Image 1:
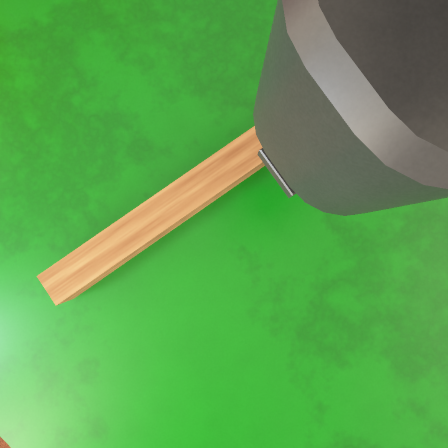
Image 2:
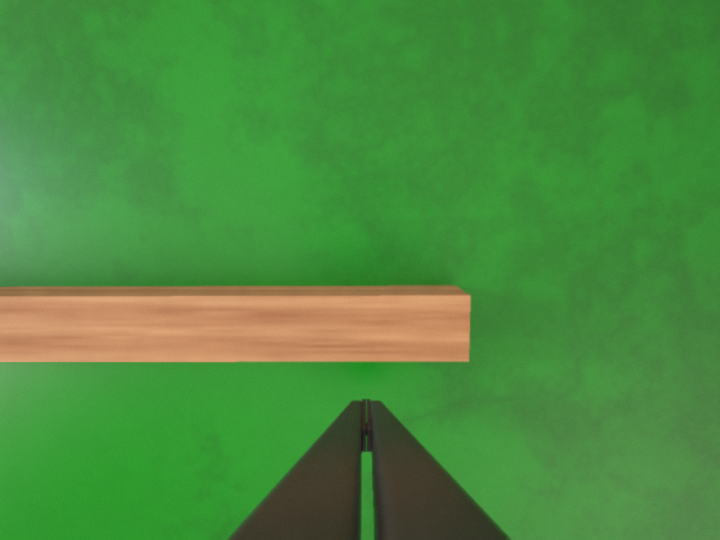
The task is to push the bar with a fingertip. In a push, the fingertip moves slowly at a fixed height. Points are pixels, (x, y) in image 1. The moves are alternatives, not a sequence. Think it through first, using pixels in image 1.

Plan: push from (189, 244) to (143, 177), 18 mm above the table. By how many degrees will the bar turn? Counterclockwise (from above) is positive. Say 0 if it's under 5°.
Center of mass: (187, 197)
Looking along the push, its line passes 18 mm left of the center of mass.
Pushing on the left turns it clockwise.
Answer: -22

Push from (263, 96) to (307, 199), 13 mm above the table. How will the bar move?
Center of mass: (187, 197)
Looking along the push, its line passes 80 mm left of the center of mass.
Pushing on the left turns it clockwise.
Answer: It slides, and turns clockwise by about 30° (seen from above).

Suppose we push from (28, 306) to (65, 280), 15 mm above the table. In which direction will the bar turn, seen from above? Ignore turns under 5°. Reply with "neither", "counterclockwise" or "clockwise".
Center of mass: (187, 197)
The line of the push goes through the center of mass.
That leaves almost no lever to turn it.
Answer: neither
